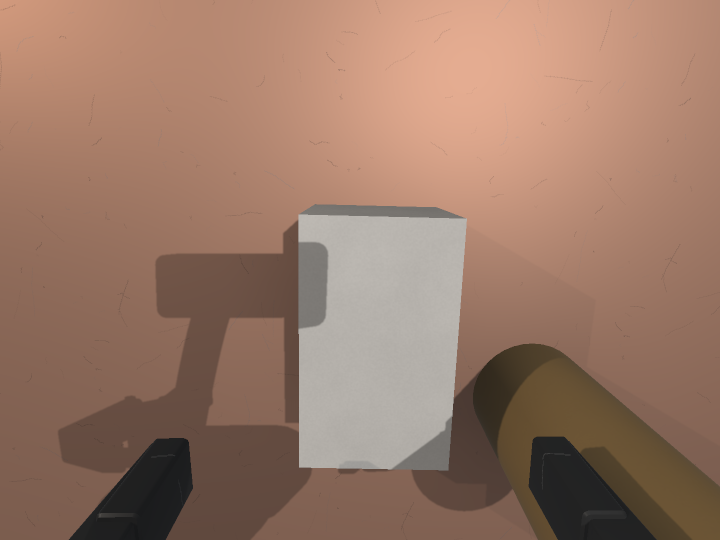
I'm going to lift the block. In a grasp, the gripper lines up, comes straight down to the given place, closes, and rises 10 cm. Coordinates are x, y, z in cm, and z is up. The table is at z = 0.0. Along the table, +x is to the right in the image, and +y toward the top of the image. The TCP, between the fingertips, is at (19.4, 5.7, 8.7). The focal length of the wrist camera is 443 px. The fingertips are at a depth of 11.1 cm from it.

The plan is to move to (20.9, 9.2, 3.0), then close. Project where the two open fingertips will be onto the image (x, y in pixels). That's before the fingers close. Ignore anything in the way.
(285, 277) and (520, 277)

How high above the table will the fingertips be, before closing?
3.0 cm

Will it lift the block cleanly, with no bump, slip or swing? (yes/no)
yes

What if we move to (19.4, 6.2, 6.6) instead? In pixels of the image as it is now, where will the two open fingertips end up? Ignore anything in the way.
(216, 405) and (504, 403)

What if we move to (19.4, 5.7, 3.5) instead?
(244, 374) and (475, 373)

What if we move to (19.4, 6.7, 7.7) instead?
(202, 407) and (518, 406)

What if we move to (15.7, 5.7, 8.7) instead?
(46, 464) and (385, 462)

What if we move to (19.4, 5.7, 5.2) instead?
(230, 396) and (489, 395)

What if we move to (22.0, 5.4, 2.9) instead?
(319, 374) and (541, 373)

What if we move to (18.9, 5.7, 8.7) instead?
(172, 464) and (510, 462)

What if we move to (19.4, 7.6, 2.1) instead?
(250, 312) and (469, 311)
